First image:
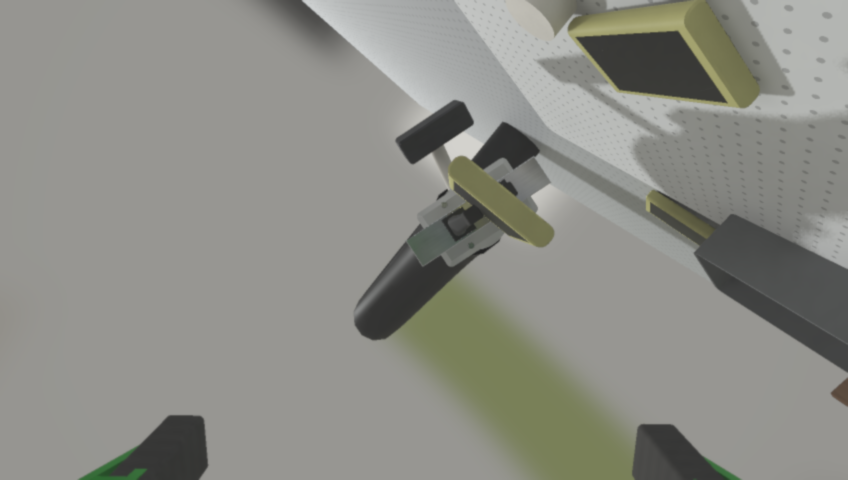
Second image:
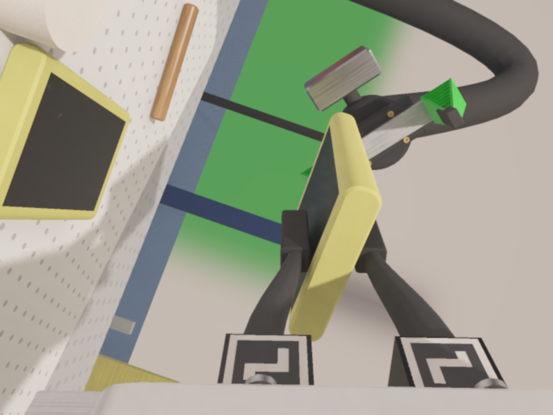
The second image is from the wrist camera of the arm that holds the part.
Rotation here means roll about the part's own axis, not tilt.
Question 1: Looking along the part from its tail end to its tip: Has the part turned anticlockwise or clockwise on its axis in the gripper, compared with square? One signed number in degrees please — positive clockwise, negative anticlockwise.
+17
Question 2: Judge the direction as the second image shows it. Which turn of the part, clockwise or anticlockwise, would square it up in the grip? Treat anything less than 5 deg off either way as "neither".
Anticlockwise
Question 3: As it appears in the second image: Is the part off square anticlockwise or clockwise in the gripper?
Clockwise
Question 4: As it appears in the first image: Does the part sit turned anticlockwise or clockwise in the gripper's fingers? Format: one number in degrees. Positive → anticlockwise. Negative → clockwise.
+17
